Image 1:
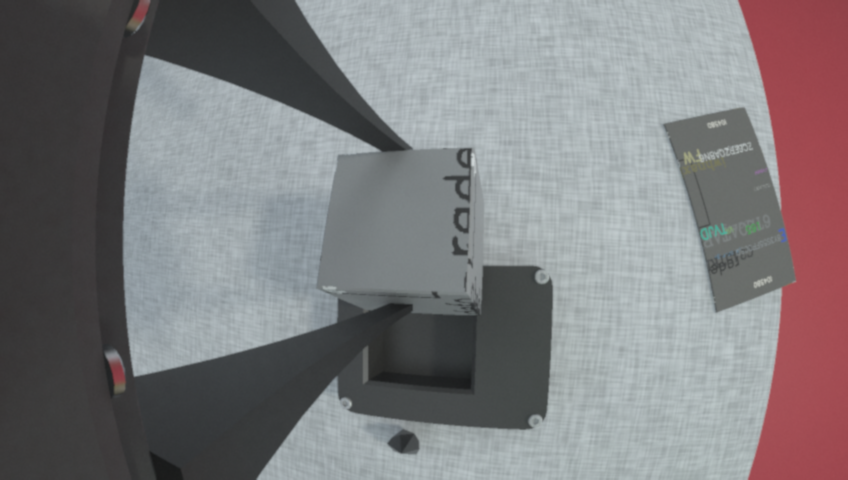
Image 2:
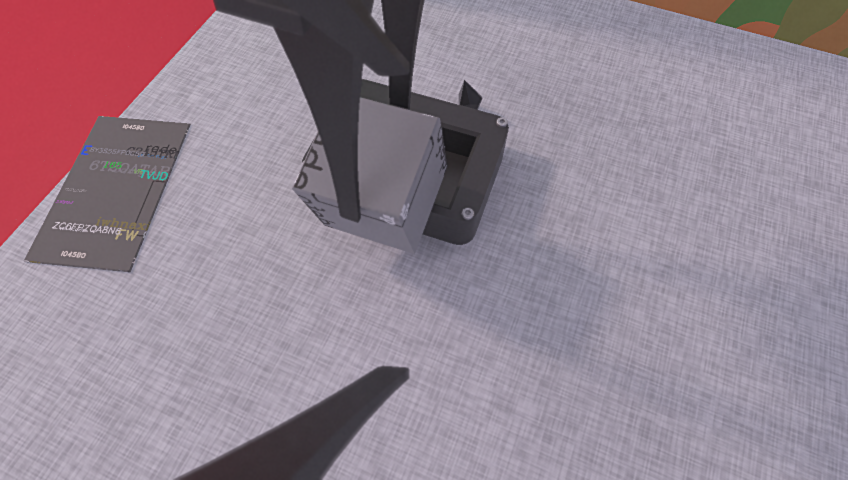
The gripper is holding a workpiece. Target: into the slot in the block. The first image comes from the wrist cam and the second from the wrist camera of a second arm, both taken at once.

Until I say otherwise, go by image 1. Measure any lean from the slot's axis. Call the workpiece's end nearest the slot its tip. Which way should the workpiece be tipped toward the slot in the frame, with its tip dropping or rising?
rising
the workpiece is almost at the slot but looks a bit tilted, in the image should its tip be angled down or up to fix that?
its tip should be angled up.
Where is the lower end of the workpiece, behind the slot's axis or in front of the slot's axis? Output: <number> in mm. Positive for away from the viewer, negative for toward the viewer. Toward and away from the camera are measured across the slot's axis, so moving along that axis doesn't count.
-12
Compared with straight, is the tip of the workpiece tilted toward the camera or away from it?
The tip is tilted 4° away from the camera.
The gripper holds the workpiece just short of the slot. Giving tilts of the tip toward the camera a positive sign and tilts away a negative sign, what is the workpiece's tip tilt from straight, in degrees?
-4°
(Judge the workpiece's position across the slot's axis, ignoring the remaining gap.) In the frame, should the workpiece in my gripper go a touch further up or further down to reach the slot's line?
down
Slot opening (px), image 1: (417, 333)
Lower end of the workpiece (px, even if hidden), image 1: (426, 257)
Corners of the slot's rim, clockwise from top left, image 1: (367, 278), (473, 279), (470, 390), (366, 381)
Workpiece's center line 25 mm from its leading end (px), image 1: (414, 240)
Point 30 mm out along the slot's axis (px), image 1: (398, 343)
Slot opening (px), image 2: (419, 156)
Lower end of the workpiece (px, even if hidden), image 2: (386, 196)
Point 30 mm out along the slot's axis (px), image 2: (419, 122)
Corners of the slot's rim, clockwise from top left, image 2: (394, 111), (477, 134), (448, 206), (359, 179)
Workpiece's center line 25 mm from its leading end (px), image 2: (377, 177)
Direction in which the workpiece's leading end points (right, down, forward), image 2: [0.11, 0.30, 0.95]
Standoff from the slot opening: 8 mm
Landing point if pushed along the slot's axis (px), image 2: (387, 203)
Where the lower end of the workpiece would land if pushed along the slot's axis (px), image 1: (430, 258)
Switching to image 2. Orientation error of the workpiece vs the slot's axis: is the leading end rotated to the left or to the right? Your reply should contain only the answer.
Right
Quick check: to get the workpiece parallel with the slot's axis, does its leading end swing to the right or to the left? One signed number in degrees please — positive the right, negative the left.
-7
